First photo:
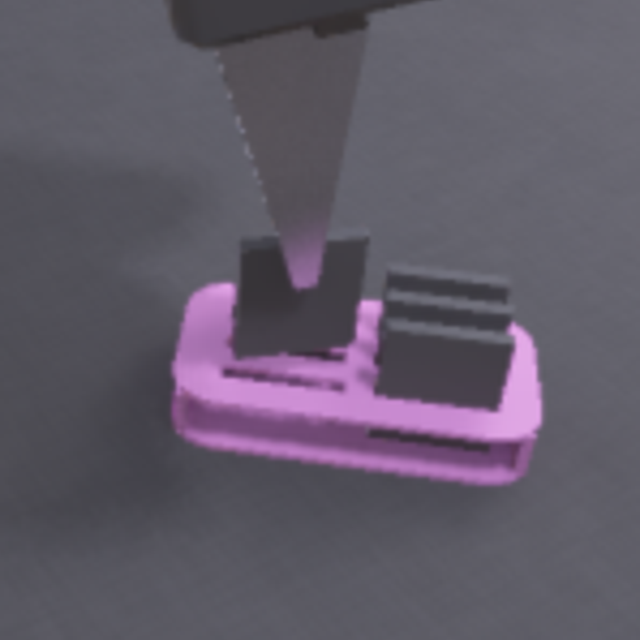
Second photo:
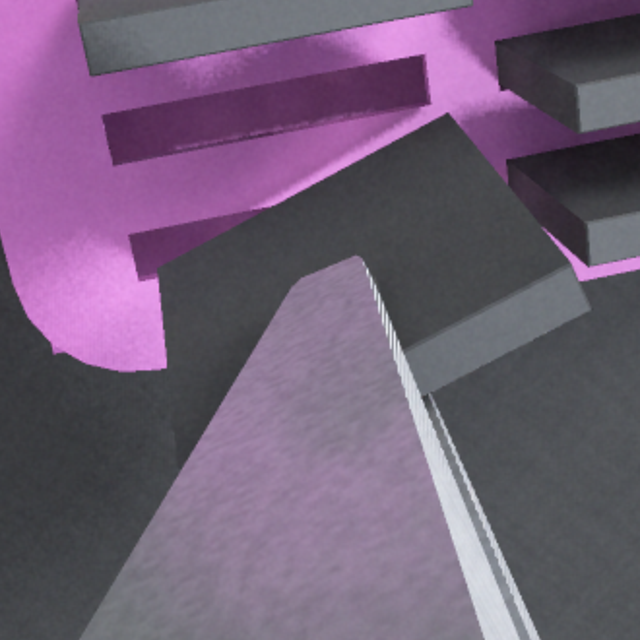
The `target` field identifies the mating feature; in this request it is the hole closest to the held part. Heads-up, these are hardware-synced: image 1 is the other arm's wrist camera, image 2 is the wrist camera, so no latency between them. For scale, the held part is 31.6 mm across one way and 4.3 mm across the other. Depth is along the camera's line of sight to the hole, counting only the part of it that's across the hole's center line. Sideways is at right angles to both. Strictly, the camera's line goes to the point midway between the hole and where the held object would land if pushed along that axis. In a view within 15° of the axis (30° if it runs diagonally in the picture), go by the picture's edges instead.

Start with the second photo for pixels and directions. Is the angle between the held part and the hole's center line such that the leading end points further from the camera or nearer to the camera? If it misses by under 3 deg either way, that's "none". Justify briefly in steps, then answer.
Leading end at (310, 208)
10 mm back along its center line: (327, 248)
If it were straight, that would be at (328, 239)
The difference has a component of 7.4 px further from the camera
At about 10.49 px/mm, that's 7.4 / 10.49 = 0.7 mm
Its tail end leans asin(0.7 / 10) = 4° that way, so its leading end points nearer to the camera
Final answer: Nearer
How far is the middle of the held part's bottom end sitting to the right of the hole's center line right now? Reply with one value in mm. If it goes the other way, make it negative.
2.7
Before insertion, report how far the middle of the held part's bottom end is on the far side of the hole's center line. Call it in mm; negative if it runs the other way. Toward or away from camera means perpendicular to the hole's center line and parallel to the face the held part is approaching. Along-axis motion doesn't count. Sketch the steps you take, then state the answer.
The second photo: leading end at (310, 208), hole at (289, 227)
The first photo: leading end at (293, 348), hole at (283, 378)
Let g be the gap along the axis, d the offset away from the second photo's camera, and s the offset to the right in the second photo
s ≈ 2.7 mm
In the second photo it looks -0.7 mm out along the axis: 0.32 g + 0.95 d - 0.03 s = -0.7
In the first photo it looks 8.1 mm out along the axis: 0.77 g - 0.6 d + 0.21 s = 8.1
Solving: g = 7.3 mm, d = -3.1 mm
Final answer: -3.1
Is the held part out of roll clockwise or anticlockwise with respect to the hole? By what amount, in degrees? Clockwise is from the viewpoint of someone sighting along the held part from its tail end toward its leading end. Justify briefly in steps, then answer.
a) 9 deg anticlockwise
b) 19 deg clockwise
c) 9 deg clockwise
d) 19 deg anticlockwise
Across its leading end, its midline runs from (167, 284) to (456, 130)
Matched to the hole, that would run from (149, 238) to (469, 178)
So it's rolled about 19° anticlockwise
Final answer: d
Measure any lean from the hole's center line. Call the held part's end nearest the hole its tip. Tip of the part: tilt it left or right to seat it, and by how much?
Left by 3°
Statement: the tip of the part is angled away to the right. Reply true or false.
true
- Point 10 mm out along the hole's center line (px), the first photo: (287, 348)
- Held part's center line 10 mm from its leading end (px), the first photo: (295, 319)
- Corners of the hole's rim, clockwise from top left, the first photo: (222, 364), (346, 380), (345, 392), (219, 376)
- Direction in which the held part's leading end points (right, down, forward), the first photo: [-0.01, 0.76, 0.65]
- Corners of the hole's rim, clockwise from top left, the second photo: (128, 234), (439, 172), (445, 220), (138, 282)
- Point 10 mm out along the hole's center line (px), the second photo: (305, 257)
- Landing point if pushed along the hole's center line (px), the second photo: (299, 188)
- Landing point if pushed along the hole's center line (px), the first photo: (290, 370)
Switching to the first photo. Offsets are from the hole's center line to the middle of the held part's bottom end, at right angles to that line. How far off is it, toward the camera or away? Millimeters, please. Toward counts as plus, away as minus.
-3.8 mm
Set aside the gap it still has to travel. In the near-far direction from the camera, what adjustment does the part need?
Move it nearer the camera.
